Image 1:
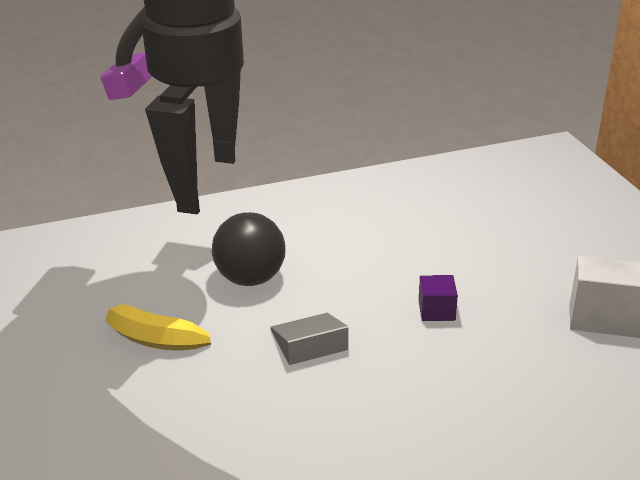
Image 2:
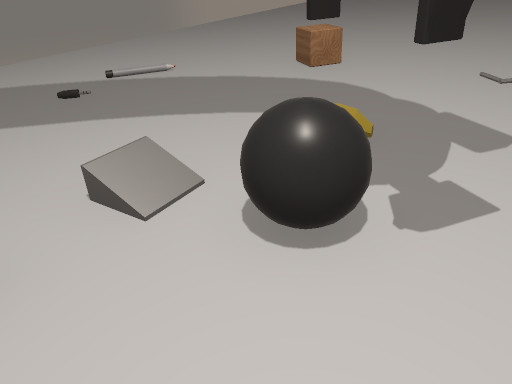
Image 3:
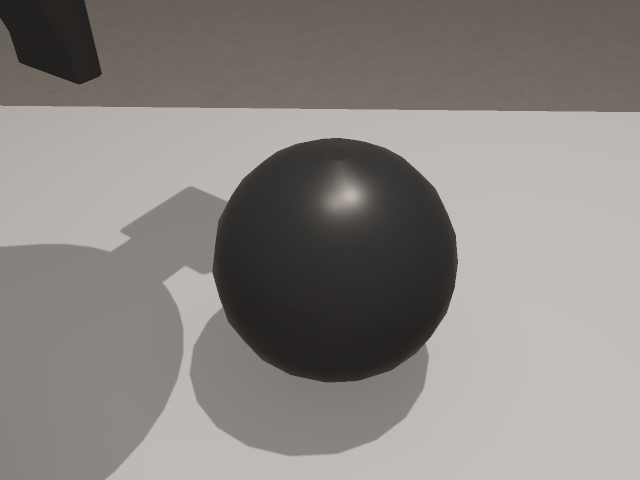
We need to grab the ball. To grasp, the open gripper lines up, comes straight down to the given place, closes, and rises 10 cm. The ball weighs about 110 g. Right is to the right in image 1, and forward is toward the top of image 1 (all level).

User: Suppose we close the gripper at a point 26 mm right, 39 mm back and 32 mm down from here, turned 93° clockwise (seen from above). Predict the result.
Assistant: The fingers miss it, and close on air.
